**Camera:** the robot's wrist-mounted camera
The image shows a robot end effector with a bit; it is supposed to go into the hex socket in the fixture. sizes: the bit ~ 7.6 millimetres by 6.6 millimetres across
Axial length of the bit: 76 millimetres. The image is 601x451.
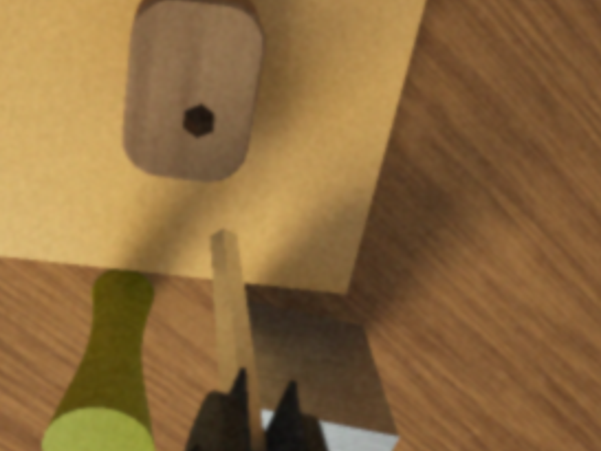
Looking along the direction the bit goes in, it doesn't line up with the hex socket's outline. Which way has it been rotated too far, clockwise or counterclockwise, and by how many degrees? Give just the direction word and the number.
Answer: counterclockwise 12

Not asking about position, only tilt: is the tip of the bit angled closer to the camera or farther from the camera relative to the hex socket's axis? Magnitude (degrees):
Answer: 2° farther

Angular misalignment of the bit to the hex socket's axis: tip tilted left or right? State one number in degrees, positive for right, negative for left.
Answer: -1

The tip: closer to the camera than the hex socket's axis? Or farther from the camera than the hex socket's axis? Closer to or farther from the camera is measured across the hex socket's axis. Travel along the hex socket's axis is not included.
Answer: farther

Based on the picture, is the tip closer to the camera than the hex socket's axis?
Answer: no

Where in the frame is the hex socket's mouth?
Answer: (199, 121)

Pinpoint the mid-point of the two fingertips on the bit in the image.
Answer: (243, 425)

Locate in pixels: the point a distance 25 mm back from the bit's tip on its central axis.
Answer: (229, 295)

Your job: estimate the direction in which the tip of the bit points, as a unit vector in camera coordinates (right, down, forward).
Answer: [-0.01, -0.47, 0.88]

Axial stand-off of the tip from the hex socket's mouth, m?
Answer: 0.001 m

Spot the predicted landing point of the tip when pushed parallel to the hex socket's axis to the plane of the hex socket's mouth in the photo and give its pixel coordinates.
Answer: (223, 240)
